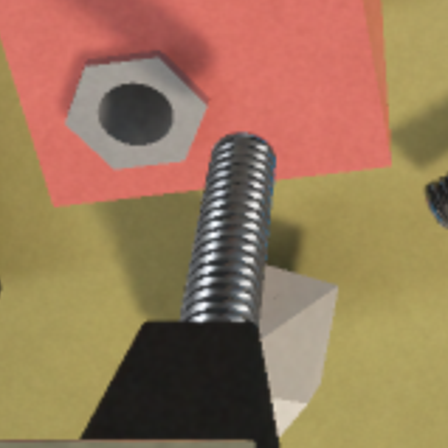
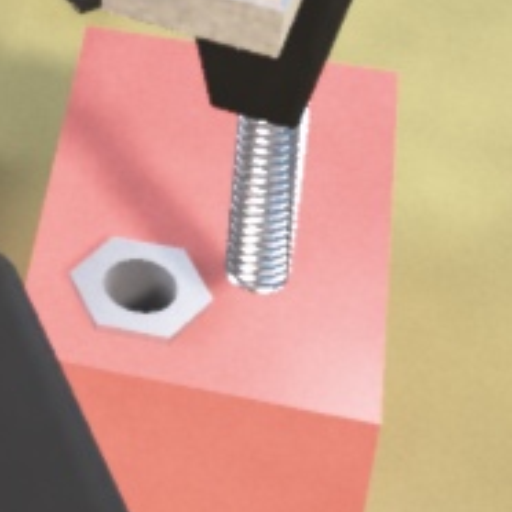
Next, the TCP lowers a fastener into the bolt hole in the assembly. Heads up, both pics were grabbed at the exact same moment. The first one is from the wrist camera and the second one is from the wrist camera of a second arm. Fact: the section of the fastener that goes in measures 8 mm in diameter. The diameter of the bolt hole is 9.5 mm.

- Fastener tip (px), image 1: [243, 156]
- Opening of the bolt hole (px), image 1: [135, 114]
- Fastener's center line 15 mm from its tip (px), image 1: [229, 251]
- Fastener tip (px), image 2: [256, 272]
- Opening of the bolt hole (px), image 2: [140, 285]
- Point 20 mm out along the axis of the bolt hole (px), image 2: [150, 172]
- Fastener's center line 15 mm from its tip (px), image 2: [265, 183]
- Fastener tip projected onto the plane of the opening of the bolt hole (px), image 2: [250, 317]
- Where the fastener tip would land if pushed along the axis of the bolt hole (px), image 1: [248, 113]
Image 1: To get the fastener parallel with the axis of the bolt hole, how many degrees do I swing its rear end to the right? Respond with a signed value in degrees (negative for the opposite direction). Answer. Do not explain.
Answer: 1
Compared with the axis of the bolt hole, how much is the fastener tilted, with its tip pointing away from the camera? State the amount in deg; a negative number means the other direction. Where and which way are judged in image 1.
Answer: 0
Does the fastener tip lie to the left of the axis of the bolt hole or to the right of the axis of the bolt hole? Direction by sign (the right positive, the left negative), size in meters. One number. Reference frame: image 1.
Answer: 0.014
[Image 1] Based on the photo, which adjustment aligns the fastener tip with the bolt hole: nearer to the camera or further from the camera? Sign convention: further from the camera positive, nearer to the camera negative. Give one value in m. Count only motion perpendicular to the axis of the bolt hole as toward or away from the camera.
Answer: 0.003
